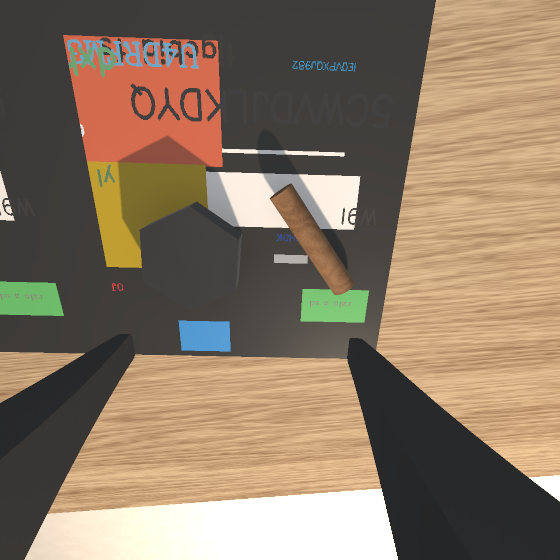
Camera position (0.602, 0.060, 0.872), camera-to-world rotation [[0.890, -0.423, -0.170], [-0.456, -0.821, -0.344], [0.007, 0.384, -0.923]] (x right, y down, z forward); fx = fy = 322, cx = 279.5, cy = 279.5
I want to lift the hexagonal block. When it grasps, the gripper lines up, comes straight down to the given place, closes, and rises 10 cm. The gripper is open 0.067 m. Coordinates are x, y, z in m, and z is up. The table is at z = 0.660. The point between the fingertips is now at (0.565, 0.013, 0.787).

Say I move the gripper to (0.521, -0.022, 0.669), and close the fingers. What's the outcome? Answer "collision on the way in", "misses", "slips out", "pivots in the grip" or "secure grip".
misses

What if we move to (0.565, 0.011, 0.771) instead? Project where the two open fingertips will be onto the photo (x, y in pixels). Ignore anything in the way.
(156, 325) and (342, 329)

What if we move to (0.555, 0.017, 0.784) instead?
(104, 343) and (313, 346)

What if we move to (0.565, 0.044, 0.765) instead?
(104, 239) and (301, 244)

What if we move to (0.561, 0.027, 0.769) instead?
(120, 290) and (312, 294)

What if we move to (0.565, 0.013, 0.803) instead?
(108, 379) and (360, 383)

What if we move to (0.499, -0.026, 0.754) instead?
(99, 420) and (239, 421)

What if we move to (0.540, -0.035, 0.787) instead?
(157, 466) and (335, 468)
